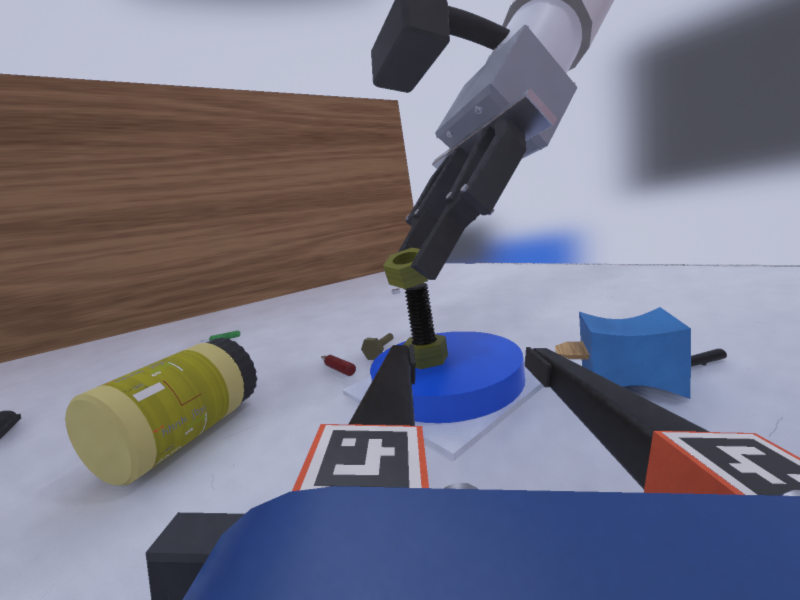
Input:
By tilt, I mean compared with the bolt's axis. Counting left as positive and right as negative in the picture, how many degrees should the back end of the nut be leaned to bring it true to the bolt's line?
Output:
-6°

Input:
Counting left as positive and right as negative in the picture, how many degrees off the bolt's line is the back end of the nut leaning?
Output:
6°

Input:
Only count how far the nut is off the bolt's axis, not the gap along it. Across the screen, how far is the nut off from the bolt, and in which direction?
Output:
2.0 mm to the left

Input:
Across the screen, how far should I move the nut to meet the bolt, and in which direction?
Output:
2.0 mm to the right

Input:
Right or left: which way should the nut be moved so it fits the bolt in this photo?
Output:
right

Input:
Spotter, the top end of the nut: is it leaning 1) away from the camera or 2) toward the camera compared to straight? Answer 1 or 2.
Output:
2

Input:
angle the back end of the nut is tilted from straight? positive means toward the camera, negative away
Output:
+18°

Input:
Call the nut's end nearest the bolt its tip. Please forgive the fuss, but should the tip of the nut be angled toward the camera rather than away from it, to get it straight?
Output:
Yes
